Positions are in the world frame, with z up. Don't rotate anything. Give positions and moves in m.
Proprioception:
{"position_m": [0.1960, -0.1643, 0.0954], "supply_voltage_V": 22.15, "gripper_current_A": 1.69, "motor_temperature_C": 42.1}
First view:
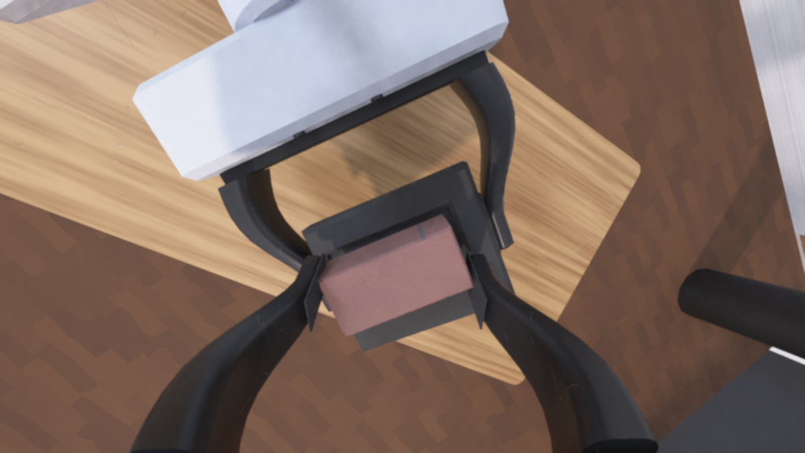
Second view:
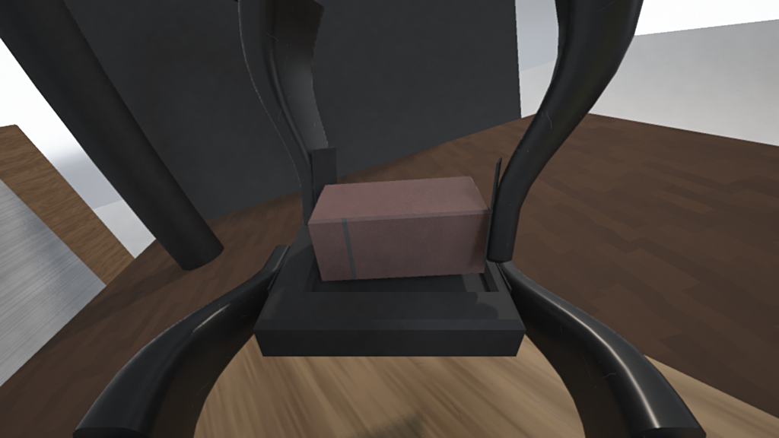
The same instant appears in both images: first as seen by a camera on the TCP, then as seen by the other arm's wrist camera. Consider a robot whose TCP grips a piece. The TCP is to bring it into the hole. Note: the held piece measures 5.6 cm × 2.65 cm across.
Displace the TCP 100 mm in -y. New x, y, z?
[0.1960, -0.2643, 0.0954]
